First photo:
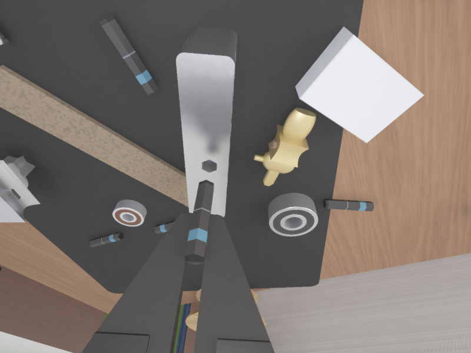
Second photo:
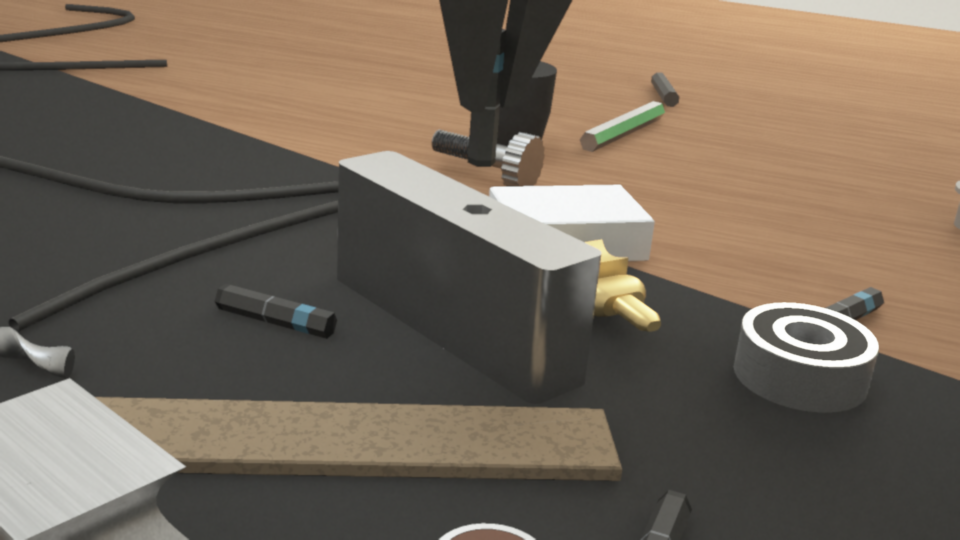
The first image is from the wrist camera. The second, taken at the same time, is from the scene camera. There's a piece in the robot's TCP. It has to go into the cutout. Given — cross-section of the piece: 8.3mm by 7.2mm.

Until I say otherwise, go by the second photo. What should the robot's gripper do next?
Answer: It's lined up and straight, so slide it straight in.
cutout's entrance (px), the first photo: [209, 166]
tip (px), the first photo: [206, 185]
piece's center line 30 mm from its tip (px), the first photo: [197, 238]
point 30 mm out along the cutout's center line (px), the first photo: [202, 210]
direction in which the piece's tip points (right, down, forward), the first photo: [0.03, -0.68, 0.73]
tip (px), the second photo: [481, 162]
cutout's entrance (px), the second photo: [477, 209]
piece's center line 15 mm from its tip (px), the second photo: [485, 112]
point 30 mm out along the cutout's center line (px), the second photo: [484, 111]
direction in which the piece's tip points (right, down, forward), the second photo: [-0.07, 0.90, 0.42]
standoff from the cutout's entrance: 14.7 mm
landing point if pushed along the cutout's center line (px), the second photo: [477, 209]
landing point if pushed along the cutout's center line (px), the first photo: [209, 166]
